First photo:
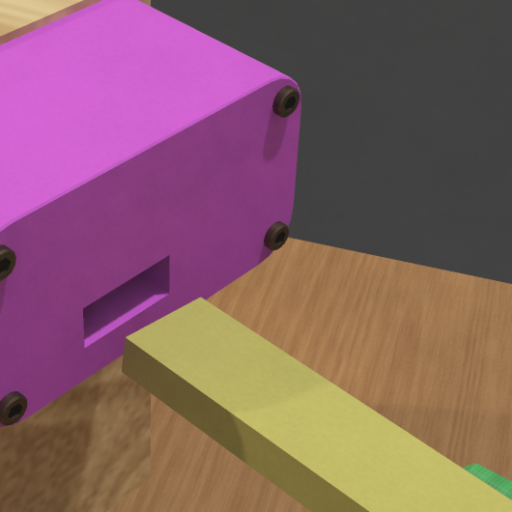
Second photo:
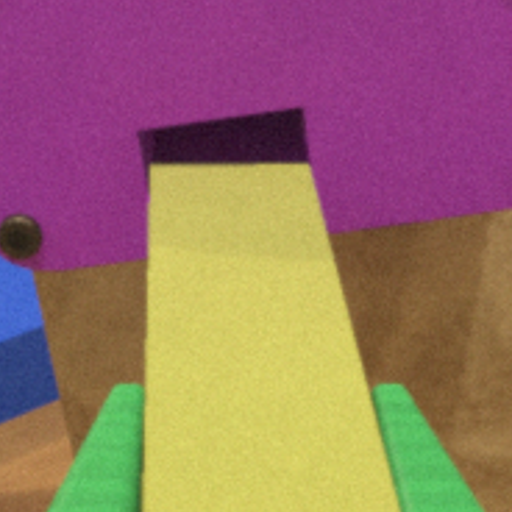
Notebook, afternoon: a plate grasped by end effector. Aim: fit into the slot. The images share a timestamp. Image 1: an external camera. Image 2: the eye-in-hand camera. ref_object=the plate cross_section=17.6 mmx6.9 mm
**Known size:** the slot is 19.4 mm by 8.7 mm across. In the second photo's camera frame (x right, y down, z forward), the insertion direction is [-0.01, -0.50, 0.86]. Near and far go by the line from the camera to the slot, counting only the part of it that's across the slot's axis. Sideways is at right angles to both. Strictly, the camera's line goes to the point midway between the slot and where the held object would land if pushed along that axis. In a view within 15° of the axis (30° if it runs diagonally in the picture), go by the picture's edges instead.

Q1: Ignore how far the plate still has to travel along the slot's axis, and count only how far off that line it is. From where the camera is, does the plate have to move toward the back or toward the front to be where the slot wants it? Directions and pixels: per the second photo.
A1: front

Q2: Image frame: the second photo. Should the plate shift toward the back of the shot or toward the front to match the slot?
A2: Toward the front

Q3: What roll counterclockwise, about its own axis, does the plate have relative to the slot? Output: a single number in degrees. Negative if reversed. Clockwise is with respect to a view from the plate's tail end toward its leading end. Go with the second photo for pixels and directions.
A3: -8.1

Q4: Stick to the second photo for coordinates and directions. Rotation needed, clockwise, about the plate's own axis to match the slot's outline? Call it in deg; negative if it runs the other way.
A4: -8.1

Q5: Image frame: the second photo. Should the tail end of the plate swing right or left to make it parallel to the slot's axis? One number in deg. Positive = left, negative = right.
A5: 1.2

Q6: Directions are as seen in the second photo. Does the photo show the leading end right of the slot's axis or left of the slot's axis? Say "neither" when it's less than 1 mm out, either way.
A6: neither
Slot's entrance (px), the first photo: (127, 300)
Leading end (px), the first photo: (161, 333)
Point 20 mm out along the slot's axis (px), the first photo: (214, 362)
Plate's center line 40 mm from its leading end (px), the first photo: (356, 468)
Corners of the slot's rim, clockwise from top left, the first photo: (82, 308), (169, 254), (169, 293), (84, 348)
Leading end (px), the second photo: (229, 194)
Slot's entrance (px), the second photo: (225, 154)
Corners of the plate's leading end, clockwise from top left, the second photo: (150, 165), (308, 163), (306, 222), (151, 223)
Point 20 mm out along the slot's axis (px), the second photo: (228, 217)
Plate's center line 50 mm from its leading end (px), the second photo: (253, 407)
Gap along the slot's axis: 7.9 mm
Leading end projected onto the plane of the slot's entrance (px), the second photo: (228, 170)
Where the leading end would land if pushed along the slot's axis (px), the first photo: (128, 309)

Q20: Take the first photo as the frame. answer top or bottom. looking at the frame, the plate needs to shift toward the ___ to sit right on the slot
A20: top

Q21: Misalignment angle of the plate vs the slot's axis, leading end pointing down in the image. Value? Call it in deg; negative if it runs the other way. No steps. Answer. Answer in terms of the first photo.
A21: 0.9
